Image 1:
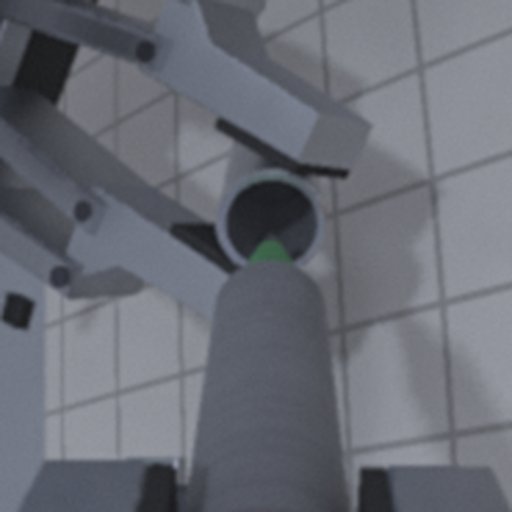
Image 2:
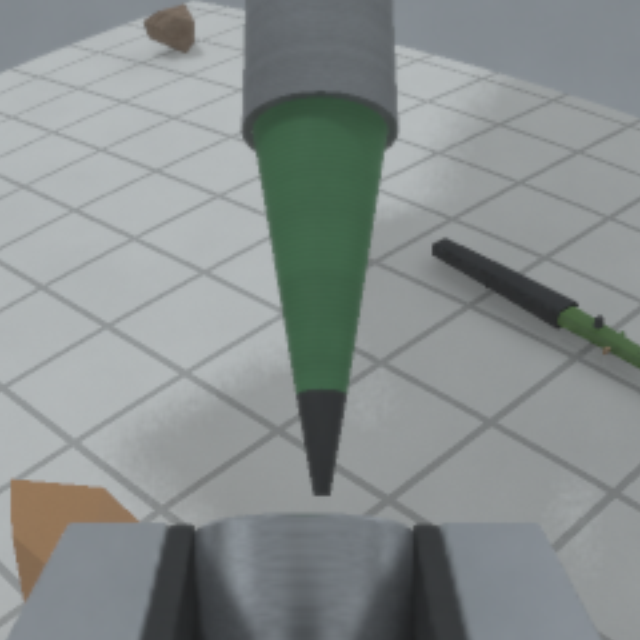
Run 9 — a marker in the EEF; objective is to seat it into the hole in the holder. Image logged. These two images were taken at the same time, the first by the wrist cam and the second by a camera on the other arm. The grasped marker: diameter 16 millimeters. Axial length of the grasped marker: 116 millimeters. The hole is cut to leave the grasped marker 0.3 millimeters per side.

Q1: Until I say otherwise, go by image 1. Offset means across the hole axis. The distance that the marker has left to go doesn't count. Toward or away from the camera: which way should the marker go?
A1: Toward the camera
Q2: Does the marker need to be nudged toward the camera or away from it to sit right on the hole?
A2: Toward it
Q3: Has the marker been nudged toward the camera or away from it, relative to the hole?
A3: Away from it
